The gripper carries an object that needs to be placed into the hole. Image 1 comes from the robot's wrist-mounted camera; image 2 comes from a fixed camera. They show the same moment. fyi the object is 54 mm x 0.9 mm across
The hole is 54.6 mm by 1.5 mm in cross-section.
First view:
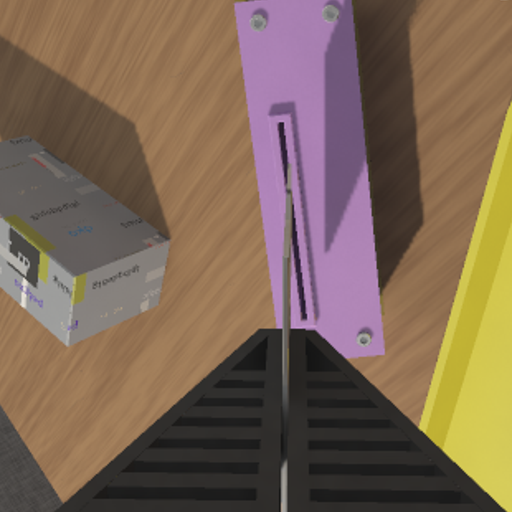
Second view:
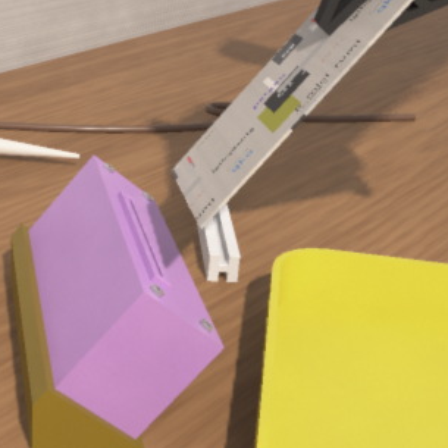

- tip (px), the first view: [289, 271]
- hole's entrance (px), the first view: [293, 224]
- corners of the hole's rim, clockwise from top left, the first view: [278, 126], [284, 125], [307, 317], [301, 317]
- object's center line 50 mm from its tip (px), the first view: [287, 343]
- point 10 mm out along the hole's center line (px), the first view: [292, 235]
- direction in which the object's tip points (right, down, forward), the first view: [0.02, -0.25, 0.97]
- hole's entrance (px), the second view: [144, 233]
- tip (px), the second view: [185, 197]
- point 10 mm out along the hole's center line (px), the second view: [166, 209]
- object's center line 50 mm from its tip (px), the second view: [305, 64]
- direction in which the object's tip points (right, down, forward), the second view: [-0.64, 0.74, 0.22]
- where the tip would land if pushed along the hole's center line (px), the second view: [145, 241]
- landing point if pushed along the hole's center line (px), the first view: [290, 250]
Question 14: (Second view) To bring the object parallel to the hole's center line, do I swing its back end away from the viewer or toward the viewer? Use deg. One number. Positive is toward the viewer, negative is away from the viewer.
2.3
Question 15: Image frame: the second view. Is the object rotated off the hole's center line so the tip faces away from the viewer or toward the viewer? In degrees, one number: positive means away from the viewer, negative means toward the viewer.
-2.3
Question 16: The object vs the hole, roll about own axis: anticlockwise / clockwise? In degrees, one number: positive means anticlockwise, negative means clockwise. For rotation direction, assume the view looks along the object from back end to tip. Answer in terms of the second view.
-7.1
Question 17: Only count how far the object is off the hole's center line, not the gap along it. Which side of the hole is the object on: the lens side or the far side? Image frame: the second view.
the lens side
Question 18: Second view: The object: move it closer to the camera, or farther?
Farther
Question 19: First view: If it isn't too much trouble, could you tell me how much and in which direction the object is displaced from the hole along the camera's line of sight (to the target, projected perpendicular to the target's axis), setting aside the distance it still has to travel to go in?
7.2 mm away from the camera
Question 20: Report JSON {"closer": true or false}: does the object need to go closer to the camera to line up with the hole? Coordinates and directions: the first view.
{"closer": true}
